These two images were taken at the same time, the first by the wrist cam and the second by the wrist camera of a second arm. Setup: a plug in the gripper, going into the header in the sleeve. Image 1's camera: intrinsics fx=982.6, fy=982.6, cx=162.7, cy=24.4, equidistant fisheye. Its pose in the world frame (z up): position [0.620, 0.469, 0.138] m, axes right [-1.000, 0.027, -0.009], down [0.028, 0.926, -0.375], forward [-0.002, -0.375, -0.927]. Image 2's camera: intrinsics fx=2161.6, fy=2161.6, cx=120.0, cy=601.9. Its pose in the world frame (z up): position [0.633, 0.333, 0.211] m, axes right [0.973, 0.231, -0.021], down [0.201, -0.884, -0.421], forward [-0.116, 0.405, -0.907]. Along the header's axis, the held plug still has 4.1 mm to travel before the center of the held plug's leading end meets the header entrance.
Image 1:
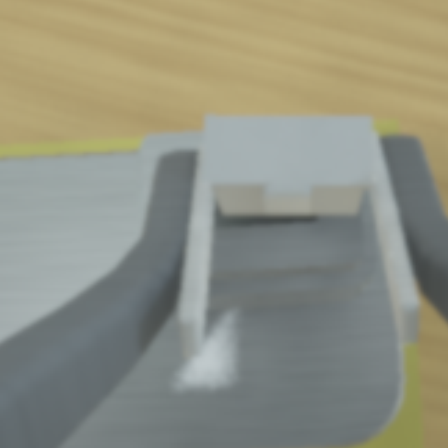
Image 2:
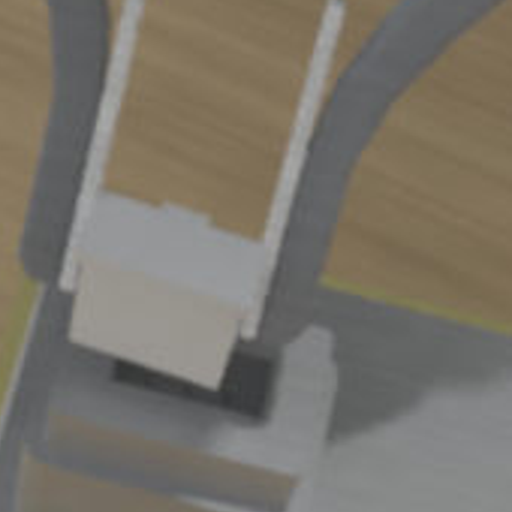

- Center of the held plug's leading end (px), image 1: [290, 187]
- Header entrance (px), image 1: [251, 197]
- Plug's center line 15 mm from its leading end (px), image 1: [287, 154]
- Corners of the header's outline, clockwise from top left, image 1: [184, 173], [314, 164], [318, 221], [186, 229]
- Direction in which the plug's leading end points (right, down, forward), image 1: [0.14, 0.38, 0.92]
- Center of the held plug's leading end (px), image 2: [152, 338]
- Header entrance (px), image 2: [193, 370]
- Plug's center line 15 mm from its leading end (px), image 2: [171, 259]
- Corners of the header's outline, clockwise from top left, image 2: [125, 321], [275, 361], [261, 419], [109, 379]
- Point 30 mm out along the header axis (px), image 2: [239, 206]
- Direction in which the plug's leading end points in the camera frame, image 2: [-0.10, 0.38, 0.92]
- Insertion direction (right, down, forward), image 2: [-0.11, 0.39, 0.91]
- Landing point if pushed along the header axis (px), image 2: [147, 358]
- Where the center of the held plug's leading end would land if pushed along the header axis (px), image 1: [290, 194]
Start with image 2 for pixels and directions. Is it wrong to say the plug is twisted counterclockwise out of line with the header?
Yes
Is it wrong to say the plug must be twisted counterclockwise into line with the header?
No
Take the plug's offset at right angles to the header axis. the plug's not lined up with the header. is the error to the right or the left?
to the left
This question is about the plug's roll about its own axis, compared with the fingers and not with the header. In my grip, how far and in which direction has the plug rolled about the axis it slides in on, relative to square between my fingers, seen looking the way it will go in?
4.5° clockwise
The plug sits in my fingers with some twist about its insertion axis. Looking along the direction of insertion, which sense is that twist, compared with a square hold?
Clockwise
